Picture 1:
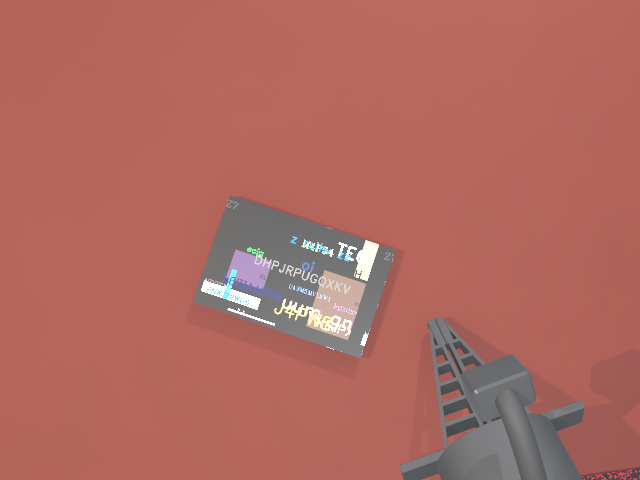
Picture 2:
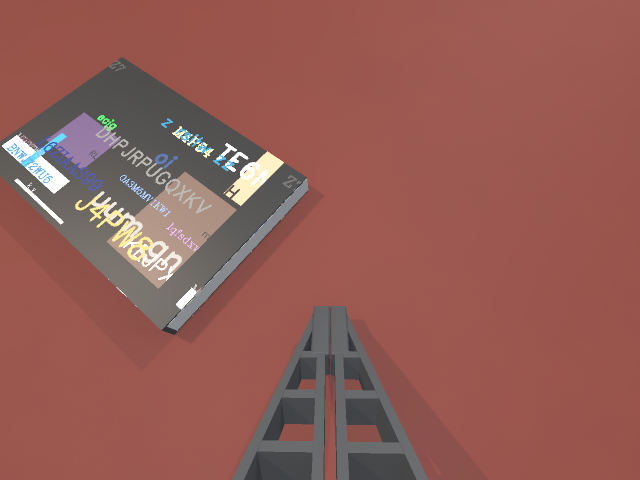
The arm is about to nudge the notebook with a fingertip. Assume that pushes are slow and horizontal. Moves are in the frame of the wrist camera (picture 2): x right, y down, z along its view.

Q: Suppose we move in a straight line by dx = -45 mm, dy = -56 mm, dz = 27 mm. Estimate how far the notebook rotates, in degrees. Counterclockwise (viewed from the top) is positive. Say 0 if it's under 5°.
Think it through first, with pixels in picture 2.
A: The push goes from (329, 316) to (234, 186).
In picture 2, it goes mostly up.
The center of mass is at (143, 173).
The push's line passes right of the center of mass.
Pushing up, right of the center of mass, turns it counterclockwise.
Answer: 10
